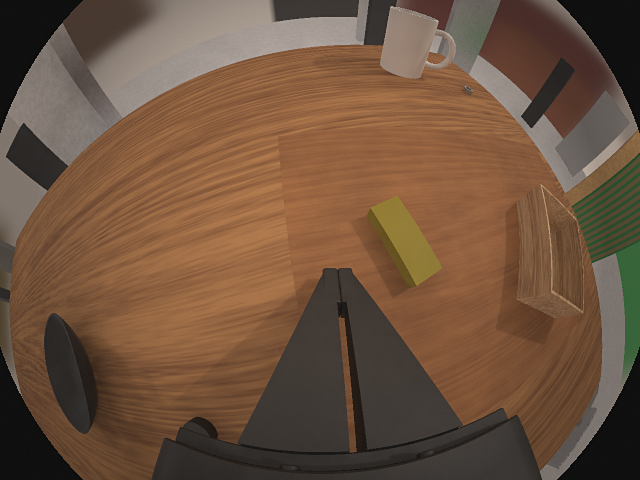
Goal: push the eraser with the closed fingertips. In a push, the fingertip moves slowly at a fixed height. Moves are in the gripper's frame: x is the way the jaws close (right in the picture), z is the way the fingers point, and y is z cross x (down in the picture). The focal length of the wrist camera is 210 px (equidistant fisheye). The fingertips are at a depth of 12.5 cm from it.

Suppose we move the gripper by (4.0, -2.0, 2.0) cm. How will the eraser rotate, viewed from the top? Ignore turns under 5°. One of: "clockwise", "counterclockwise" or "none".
clockwise

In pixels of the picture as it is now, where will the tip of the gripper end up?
(395, 233)
